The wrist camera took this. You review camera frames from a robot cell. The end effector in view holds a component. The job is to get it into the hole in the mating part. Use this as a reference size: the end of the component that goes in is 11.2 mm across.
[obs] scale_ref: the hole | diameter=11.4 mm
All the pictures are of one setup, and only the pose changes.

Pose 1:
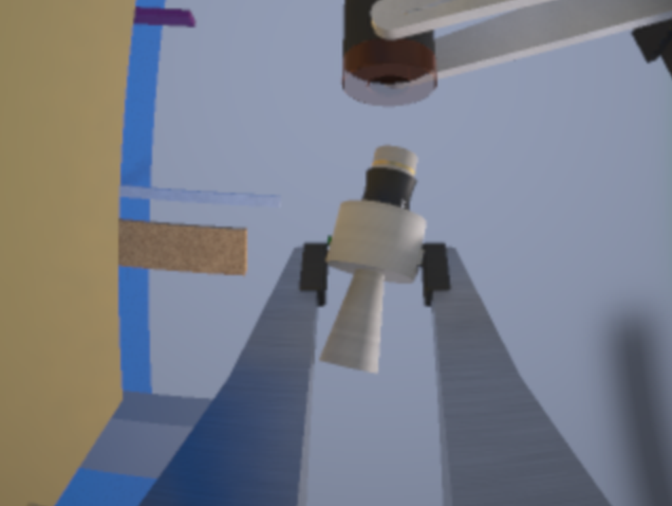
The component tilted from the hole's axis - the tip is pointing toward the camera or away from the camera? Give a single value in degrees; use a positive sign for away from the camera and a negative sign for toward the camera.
0
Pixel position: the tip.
[396, 153]
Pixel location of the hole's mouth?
[389, 86]

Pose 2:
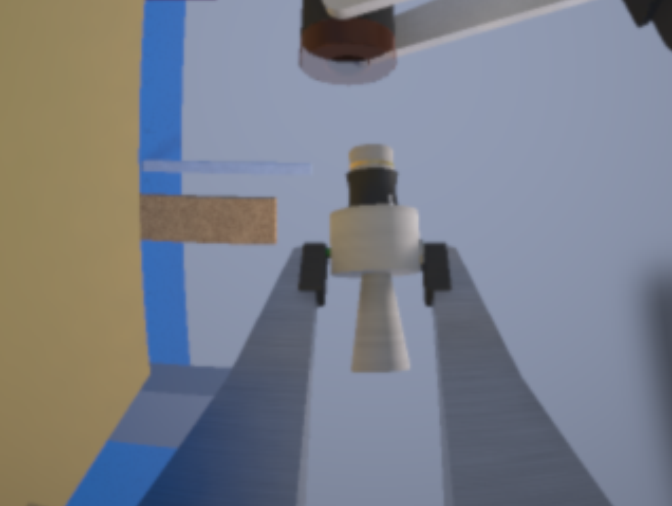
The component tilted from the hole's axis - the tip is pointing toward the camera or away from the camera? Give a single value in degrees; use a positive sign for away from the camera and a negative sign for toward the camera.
0
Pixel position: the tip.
[370, 150]
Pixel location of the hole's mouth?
[347, 66]

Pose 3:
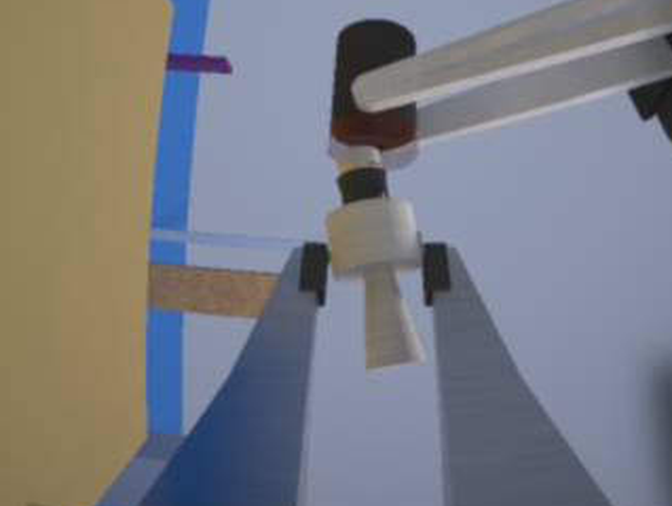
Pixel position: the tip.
[357, 155]
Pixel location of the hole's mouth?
[372, 154]

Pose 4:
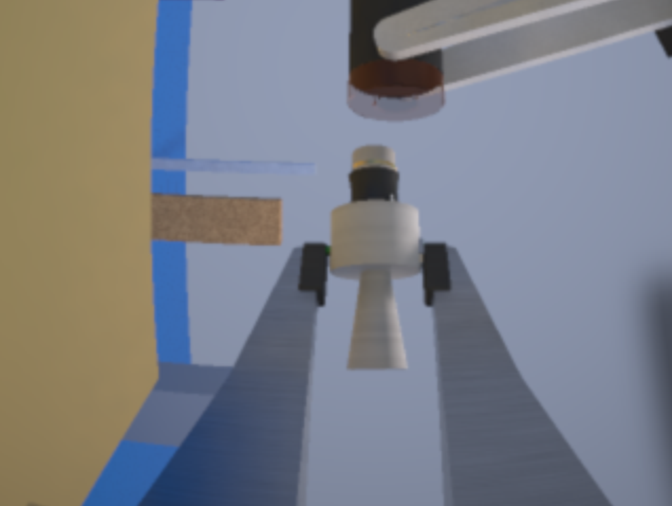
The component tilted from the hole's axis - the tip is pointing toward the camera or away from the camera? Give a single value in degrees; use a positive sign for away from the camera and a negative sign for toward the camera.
6
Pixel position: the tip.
[373, 153]
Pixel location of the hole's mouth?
[396, 105]

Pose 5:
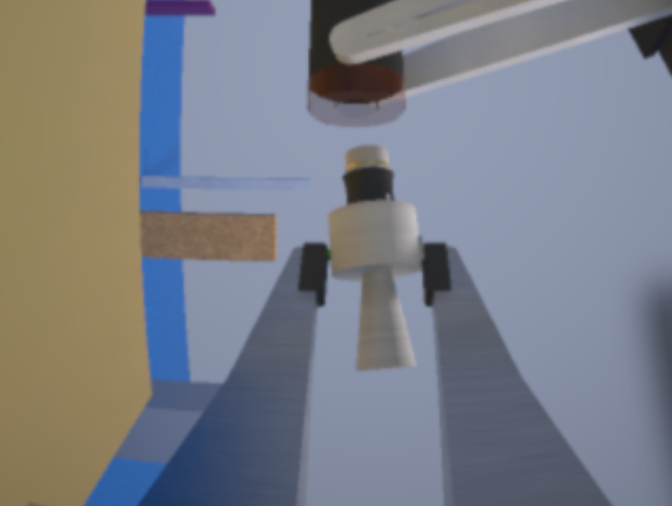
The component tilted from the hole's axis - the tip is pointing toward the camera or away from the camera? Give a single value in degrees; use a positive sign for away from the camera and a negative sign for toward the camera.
4
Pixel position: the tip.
[366, 153]
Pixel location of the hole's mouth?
[356, 110]

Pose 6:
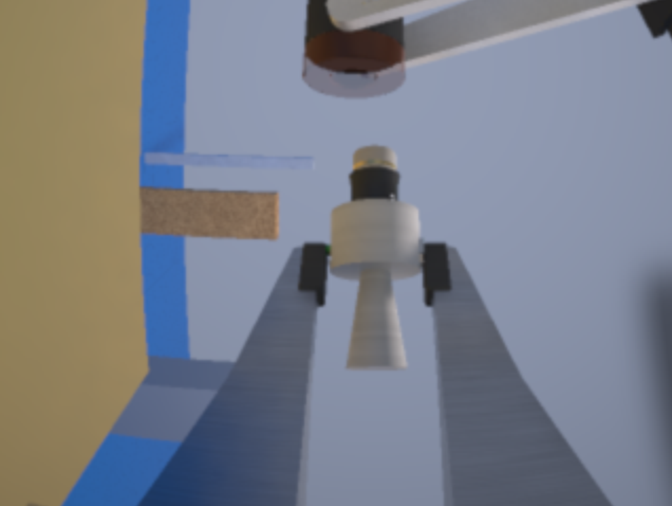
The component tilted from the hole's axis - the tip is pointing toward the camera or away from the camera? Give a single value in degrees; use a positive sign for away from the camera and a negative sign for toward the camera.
8
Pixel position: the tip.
[374, 154]
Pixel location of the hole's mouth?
[353, 79]

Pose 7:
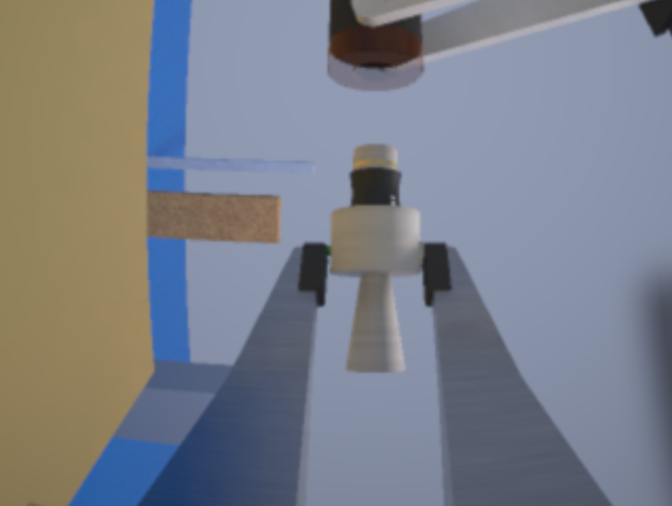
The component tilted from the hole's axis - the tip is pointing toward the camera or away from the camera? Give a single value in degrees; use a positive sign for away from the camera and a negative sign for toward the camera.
0
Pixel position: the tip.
[375, 150]
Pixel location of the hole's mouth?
[375, 72]

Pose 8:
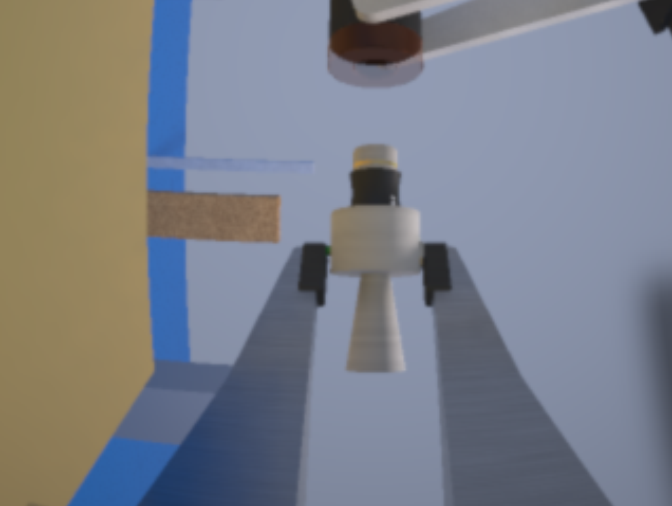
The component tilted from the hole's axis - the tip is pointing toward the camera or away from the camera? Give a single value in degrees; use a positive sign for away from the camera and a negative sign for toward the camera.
0
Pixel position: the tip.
[375, 150]
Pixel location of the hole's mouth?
[375, 69]
